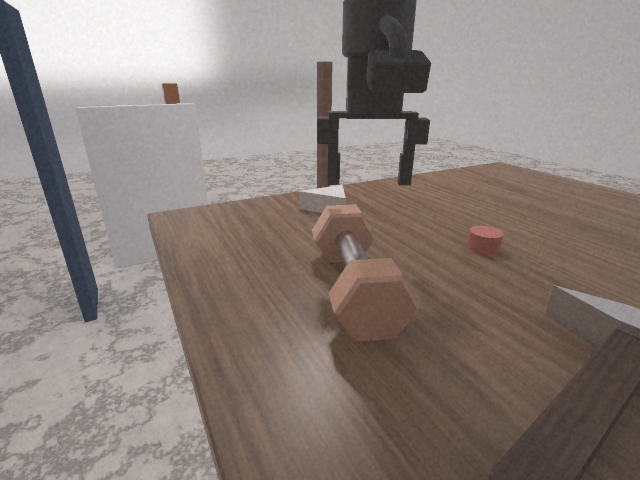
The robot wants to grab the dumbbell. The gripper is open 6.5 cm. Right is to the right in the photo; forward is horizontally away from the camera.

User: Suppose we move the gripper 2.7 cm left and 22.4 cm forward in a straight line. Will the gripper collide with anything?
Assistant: No.
